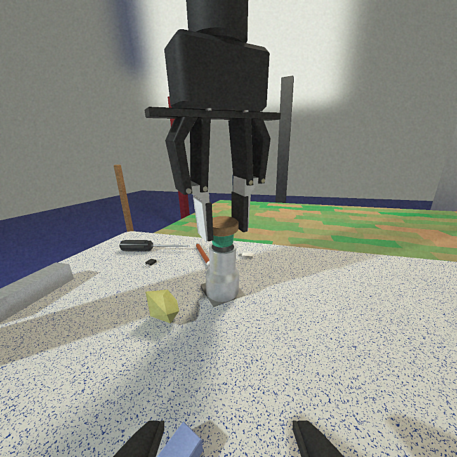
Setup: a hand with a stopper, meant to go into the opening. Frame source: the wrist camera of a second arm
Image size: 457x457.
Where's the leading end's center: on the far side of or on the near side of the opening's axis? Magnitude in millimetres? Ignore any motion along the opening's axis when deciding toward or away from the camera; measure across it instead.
Hard to tell from this view: probably between 8 mm to the near side and 2 mm to the far side. I'd look again from closer, or from another side.

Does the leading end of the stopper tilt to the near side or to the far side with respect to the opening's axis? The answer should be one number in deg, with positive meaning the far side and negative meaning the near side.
0

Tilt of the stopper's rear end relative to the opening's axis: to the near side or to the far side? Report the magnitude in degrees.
0°
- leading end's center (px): (222, 242)
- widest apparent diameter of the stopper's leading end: 21 px
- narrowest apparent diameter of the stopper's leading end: 10 px
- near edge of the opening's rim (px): (222, 252)
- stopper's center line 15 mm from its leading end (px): (222, 230)
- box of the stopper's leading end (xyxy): [212, 237, 233, 247]
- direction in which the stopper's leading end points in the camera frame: [0.01, 0.91, 0.42]
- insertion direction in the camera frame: [-0.02, 0.91, 0.42]
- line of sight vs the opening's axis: 60°
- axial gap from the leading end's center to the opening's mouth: 6 mm
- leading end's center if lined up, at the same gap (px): (222, 242)
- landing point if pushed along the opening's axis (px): (222, 246)
